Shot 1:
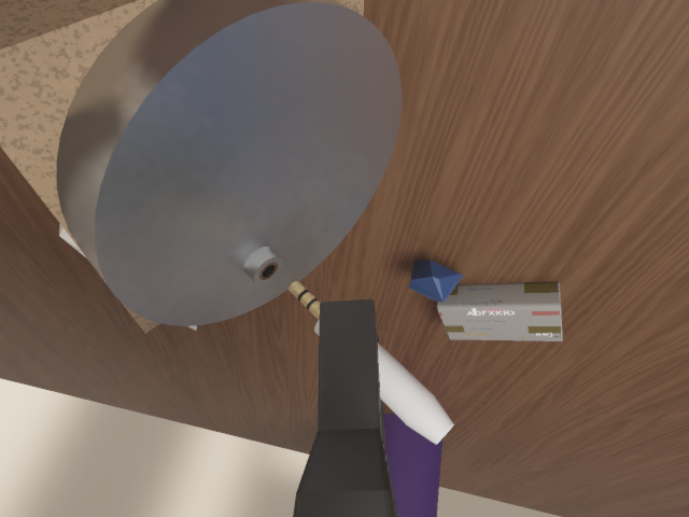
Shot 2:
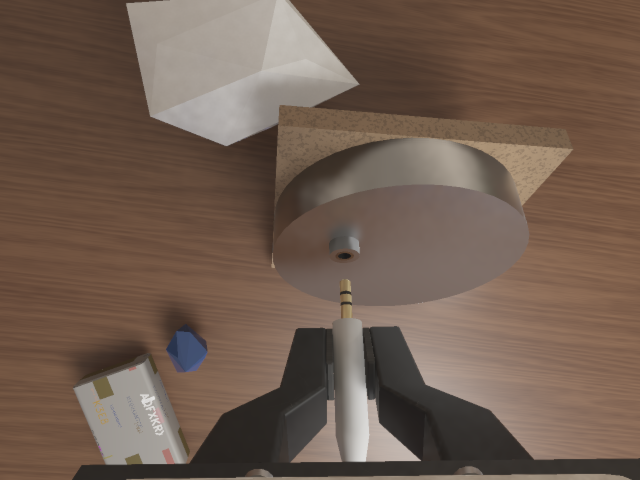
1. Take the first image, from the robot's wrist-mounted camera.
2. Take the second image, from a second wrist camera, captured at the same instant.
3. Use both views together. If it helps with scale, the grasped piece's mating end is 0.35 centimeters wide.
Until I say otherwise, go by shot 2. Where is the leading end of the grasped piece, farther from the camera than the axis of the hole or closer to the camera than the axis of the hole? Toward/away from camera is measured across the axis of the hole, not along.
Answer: farther
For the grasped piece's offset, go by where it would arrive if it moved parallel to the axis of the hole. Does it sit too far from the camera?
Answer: Yes.
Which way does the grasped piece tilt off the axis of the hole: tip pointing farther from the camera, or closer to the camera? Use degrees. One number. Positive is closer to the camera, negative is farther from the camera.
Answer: 1
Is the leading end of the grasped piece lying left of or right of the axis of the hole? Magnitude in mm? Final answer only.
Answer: left, 0.2 mm
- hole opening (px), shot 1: (268, 271)
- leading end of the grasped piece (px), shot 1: (292, 284)
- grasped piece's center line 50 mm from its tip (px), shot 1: (437, 426)
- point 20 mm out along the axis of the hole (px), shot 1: (316, 320)
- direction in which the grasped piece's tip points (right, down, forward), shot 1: [-0.68, -0.60, 0.43]
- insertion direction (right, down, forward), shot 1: [-0.67, -0.61, 0.42]
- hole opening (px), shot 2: (344, 256)
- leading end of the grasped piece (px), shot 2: (344, 280)
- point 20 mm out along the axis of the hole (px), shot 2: (347, 314)
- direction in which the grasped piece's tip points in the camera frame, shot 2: [-0.02, -0.87, 0.50]
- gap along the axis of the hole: 7.9 mm
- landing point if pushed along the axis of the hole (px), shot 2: (344, 258)
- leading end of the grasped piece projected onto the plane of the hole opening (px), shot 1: (274, 266)
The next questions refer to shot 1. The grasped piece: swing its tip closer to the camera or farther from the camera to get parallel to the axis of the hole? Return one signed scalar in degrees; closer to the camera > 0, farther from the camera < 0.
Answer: 0
